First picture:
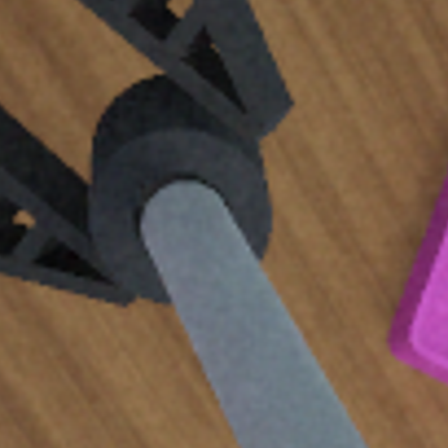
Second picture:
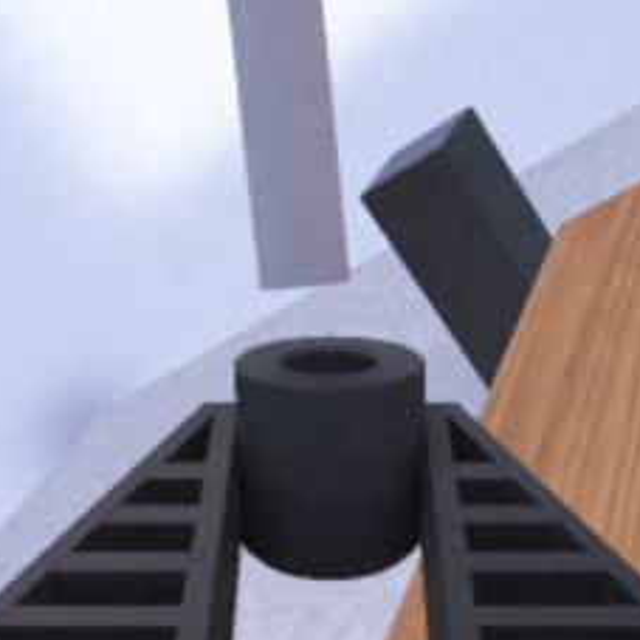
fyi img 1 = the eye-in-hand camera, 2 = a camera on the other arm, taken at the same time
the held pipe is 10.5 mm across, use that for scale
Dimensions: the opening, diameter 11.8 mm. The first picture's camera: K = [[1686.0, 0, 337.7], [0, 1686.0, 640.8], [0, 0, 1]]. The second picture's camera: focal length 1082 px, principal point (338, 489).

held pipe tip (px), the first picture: (184, 224)
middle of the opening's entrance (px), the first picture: (180, 221)
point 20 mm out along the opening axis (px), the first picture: (184, 285)
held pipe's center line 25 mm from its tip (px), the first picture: (230, 311)
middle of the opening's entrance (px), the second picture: (329, 359)
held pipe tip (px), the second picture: (305, 285)
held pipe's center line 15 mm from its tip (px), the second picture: (290, 149)
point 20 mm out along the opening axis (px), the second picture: (328, 186)
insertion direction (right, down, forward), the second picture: [0.00, 0.93, 0.38]
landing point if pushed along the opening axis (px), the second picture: (306, 362)
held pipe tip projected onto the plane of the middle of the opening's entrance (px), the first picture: (183, 196)

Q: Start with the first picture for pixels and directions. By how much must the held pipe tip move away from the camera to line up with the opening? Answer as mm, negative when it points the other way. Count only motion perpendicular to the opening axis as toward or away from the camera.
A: 3.1

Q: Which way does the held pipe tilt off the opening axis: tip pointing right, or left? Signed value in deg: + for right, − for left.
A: -10

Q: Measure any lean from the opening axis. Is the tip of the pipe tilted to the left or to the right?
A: The tip is tilted to the left.
